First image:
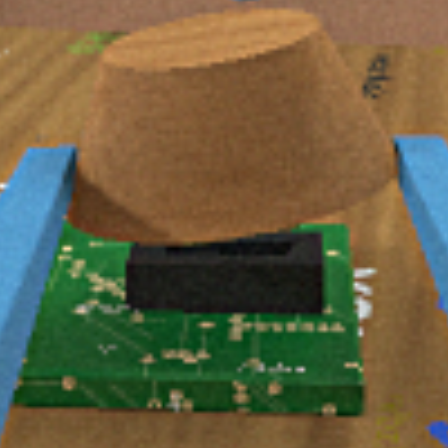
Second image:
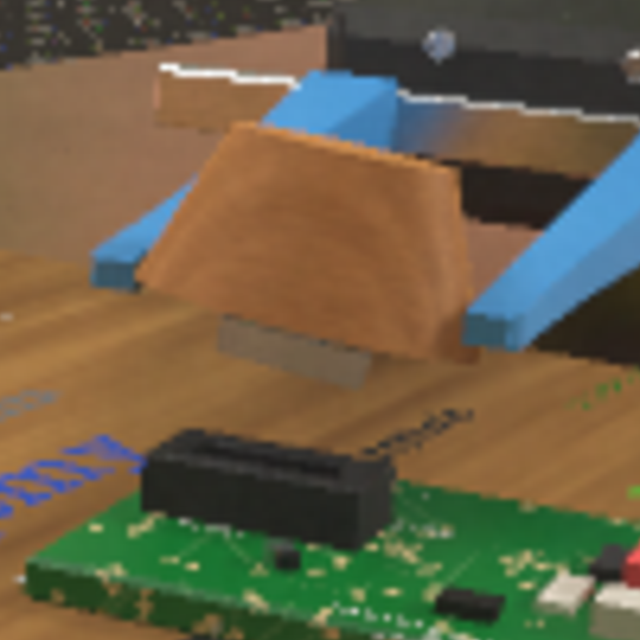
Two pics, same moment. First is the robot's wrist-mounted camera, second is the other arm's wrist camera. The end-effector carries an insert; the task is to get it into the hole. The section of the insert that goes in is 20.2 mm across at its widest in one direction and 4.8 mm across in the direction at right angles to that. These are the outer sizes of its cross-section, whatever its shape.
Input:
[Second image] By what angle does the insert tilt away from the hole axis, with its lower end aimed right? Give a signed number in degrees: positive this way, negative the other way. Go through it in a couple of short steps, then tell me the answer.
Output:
Lower end at (291, 369)
20 mm back along its center line: (327, 218)
If it were straight, that would be at (300, 217)
The difference has a component of 27.2 px right
At about 7.92 px/mm, that's 27.2 / 7.92 = 3.4 mm
Its top leans asin(3.4 / 20) = 10° that way, so its lower end points left
=> -10
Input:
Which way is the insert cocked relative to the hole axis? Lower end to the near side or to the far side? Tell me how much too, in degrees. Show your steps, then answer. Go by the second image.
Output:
If it were straight, the insert would be seen about 74° from end-on
It's seen about 80° from end-on
Its top leans 80 - 74 = 6° to the far side, so its lower end points to the near side
=> Near side, 6 degrees
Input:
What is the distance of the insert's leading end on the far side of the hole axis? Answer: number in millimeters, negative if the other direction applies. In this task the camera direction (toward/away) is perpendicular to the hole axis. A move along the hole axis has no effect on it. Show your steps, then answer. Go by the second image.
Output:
The second image: lower end at (291, 369), hole at (269, 457)
The first image: lower end at (240, 228), hole at (226, 244)
Let g be the gap along the axis, d the offset away from the second image's camera, and s the offset to the right in the second image
s ≈ 2.2 mm
In the second image it looks 11.6 mm out along the axis: 0.95 g + 0.31 d = 11.6
In the first image it looks 2.1 mm out along the axis: 0.91 g - 0.39 d - 0.13 s = 2.1
Solving: g = 8.1 mm, d = 12.7 mm
=> 12.7
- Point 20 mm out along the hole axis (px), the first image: (225, 118)
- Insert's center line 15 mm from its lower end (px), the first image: (225, 134)
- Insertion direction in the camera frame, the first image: [0.01, 0.98, 0.21]
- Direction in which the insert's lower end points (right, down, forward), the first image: [0.14, 0.93, 0.34]
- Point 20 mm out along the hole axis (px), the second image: (277, 303)
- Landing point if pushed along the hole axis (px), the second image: (288, 428)
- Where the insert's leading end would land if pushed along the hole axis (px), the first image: (240, 282)
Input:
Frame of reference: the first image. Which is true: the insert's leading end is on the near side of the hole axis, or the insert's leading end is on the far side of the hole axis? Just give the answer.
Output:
Near side
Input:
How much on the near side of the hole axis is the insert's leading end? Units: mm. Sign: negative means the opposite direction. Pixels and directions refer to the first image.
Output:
12.7
